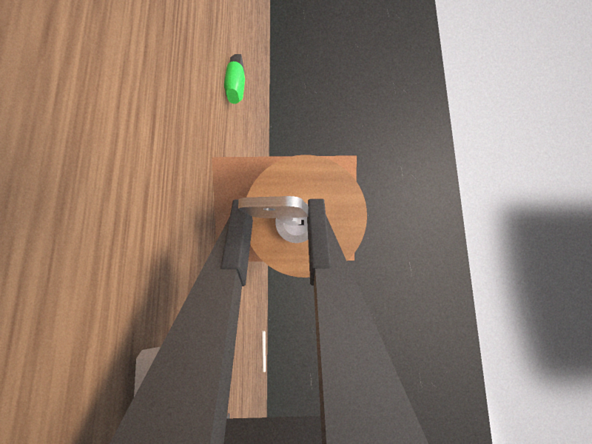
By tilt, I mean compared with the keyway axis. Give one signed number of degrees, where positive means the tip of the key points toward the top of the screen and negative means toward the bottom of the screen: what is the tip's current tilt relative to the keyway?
-17
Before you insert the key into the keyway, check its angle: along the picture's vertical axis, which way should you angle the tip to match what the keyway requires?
Up
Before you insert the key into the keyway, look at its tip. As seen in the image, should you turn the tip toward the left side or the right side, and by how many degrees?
The left side, 12 degrees
